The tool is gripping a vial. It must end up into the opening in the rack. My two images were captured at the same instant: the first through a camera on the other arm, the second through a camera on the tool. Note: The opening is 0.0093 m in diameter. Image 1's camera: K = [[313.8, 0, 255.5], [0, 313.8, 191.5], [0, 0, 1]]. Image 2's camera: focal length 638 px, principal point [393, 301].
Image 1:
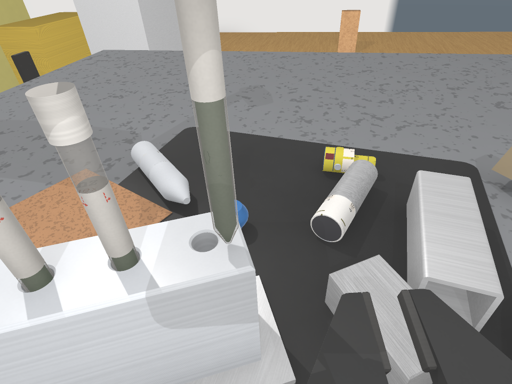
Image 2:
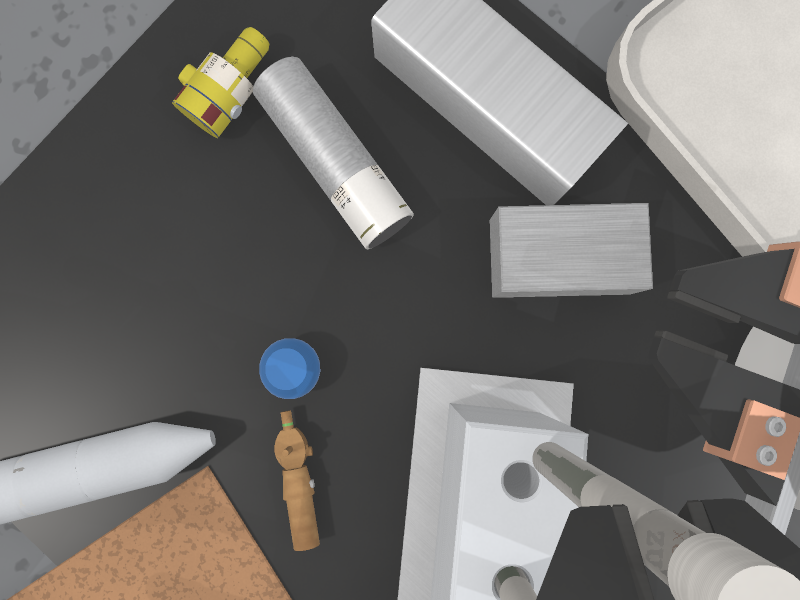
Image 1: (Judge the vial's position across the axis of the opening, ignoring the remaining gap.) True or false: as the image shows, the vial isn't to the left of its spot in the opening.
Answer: True
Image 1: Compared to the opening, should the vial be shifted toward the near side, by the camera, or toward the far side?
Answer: Toward the far side, 4.0 mm.
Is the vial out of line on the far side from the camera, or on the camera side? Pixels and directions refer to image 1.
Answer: On the camera side, 4.0 mm.
